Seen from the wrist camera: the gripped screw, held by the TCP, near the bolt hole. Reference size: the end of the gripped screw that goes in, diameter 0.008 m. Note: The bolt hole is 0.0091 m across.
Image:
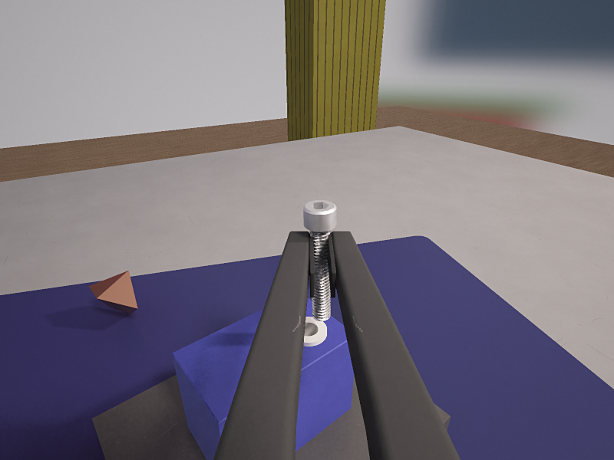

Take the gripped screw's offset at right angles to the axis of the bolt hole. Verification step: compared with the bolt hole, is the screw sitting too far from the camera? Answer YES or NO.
NO
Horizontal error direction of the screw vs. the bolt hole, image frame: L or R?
R
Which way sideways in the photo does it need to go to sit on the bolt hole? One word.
left
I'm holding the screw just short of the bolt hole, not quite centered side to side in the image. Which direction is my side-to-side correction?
Leftward.
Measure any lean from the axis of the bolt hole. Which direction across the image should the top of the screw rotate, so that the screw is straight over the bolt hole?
Right
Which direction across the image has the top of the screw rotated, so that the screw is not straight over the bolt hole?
Left
